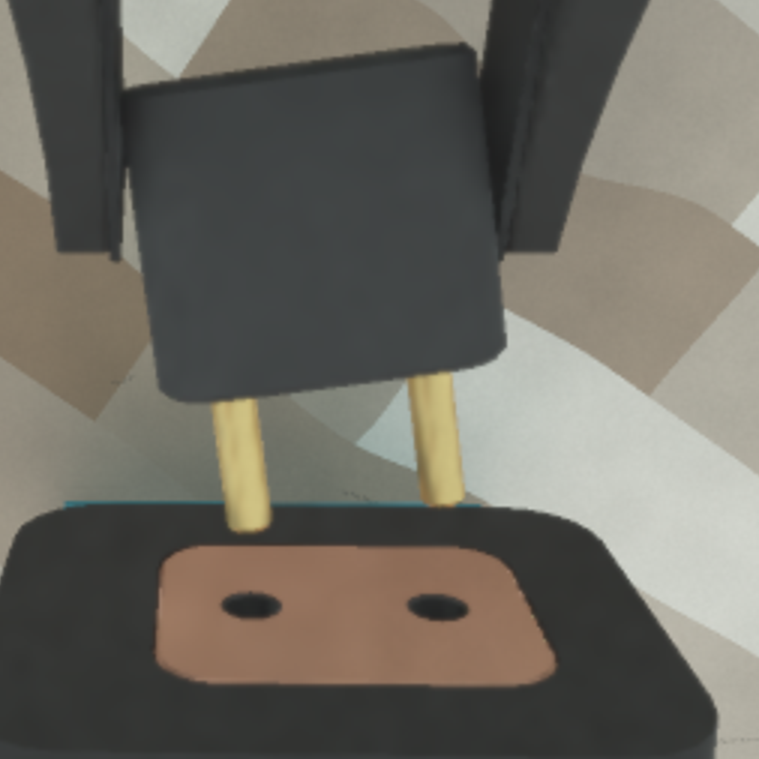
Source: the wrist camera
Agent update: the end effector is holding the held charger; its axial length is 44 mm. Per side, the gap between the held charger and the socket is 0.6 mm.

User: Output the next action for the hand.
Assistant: Swing the held charger's tail end 8.2 deg right and 2.1 deg toward the camera, pivoting on its tip. Shift the held charger 3.8 mm away from the camera. Then slide it straight in.
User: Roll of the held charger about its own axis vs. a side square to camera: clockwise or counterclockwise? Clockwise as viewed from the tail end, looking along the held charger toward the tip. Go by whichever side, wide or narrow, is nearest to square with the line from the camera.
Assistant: Counterclockwise
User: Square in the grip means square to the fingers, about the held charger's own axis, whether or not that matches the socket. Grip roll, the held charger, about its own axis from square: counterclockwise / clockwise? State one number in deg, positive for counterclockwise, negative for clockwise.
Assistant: -0.2
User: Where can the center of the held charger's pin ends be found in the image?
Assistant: [346, 514]
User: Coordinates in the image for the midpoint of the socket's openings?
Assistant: [344, 606]
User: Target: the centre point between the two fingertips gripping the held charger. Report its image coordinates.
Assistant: [301, 214]
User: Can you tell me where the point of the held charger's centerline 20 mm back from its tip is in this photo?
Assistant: [322, 315]
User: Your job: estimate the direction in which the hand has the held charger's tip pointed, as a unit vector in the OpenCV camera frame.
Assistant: [0.14, 0.98, 0.14]
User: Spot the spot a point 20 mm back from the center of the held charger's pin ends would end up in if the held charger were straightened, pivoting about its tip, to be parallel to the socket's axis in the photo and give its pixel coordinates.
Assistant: [352, 315]
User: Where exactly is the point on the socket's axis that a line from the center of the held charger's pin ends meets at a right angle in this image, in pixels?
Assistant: [347, 499]
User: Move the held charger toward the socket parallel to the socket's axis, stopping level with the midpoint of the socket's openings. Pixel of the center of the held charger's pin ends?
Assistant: [343, 623]
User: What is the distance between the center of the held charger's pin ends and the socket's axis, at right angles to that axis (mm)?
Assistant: 3.8 mm
